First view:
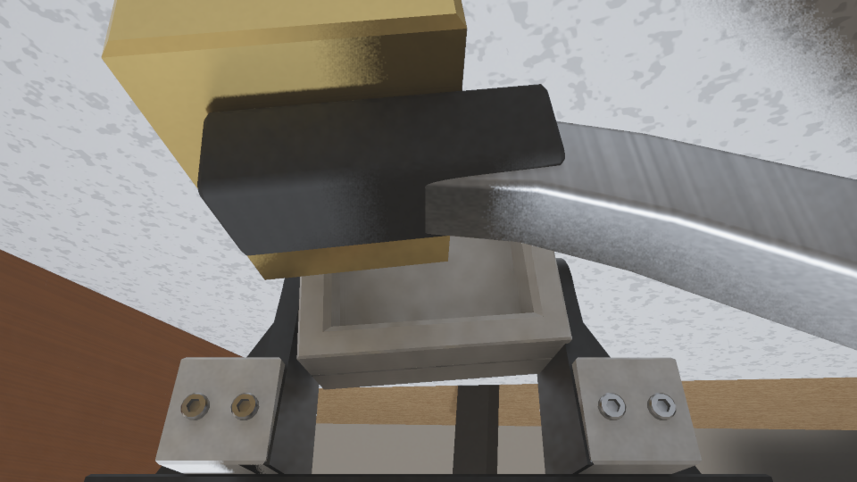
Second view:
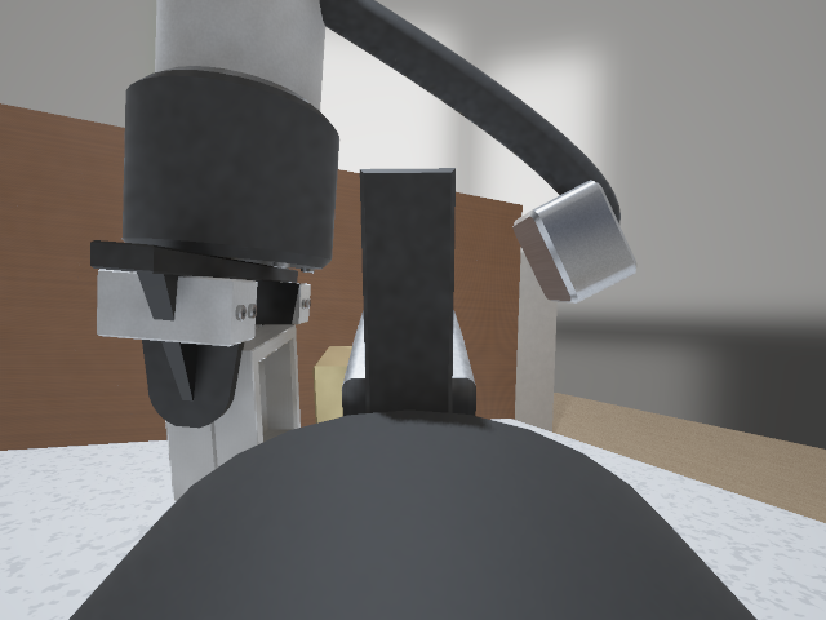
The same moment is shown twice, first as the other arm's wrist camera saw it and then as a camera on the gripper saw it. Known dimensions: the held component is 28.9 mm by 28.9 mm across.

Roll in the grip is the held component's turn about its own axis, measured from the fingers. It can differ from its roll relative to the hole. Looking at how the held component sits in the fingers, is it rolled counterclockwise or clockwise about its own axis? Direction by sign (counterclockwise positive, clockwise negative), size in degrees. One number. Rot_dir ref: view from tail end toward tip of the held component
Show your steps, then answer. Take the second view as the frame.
Across its tip, its midline runs from (320,357) to (323,424)
Square in the fingers, that would run from (320,357) to (323,424)
So it's rolled about 0°
Answer: 0

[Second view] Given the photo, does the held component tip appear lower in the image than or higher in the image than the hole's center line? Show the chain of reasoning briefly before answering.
Tip at (322,391), hole at (281,401)
Gap along the axis ≈ 12.2 mm
Pushed straight in, it lands at (290,391)
Its miss has a component of 9.9 px toward the top of the picture
Scale that way ≈ 2.72 px/mm
Offset = 9.9 / 2.72 = 3.6 mm
Answer: higher

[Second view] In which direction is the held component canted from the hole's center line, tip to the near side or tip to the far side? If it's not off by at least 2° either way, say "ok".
ok

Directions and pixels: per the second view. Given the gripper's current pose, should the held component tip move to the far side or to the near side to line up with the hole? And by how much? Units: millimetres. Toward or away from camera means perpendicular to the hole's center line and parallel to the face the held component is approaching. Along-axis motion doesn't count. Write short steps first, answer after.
The second view: tip at (322,391), hole at (281,401)
The first view: tip at (353,195), hole at (426,226)
Let g be the gap along the axis, d the offset away from the second view's camera, and s the offset downward in the second view
s ≈ -3.6 mm
In the second view it looks 15.2 mm out along the axis: 0.96 g + 0.29 d = 15.2
In the first view it looks -12.5 mm across the axis (right is positive): -0.97 d + 0.25 s = -12.5
Solving: g = 12.2 mm, d = 12.0 mm
Answer: 12.0 mm to the near side
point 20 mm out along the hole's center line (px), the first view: (426,167)
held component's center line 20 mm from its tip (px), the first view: (334,119)
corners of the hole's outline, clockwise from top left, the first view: (332,155), (506,145), (535,310), (330,324)
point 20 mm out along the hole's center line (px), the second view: (336,401)
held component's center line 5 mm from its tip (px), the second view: (335,391)
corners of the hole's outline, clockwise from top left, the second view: (260,364), (292,341), (297,429), (266,475)
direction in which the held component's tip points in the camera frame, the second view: [-1.00, 0.01, 0.01]
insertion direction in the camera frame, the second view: [-1.00, 0.00, 0.01]
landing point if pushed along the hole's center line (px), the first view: (361,229)

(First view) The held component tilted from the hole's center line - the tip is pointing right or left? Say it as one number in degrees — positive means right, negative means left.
0

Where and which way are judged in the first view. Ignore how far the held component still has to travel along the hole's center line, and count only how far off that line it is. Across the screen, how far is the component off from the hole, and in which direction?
12.5 mm to the left

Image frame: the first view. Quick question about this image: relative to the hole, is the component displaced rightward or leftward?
It's displaced leftward.
